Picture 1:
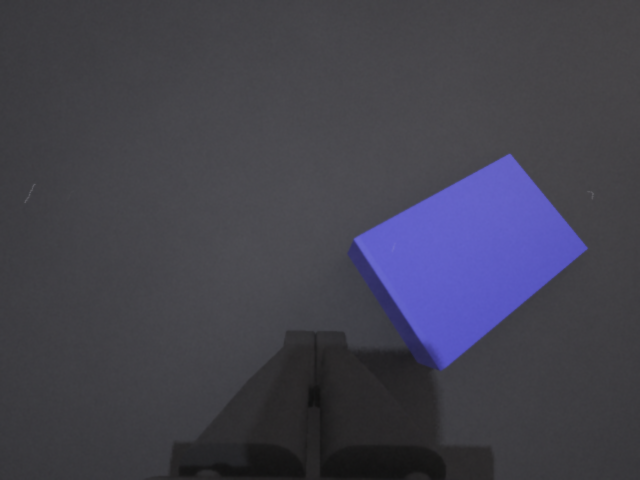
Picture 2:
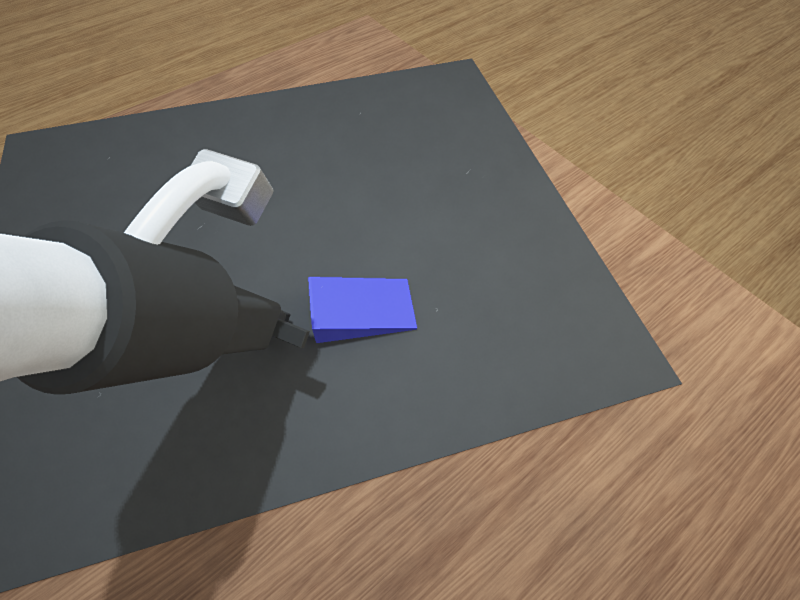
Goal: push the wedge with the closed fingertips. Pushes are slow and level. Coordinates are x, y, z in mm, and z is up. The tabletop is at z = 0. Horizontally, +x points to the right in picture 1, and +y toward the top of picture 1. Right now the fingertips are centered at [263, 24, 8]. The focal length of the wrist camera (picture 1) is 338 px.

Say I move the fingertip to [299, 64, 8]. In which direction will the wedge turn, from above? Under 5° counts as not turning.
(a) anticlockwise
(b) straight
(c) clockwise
c
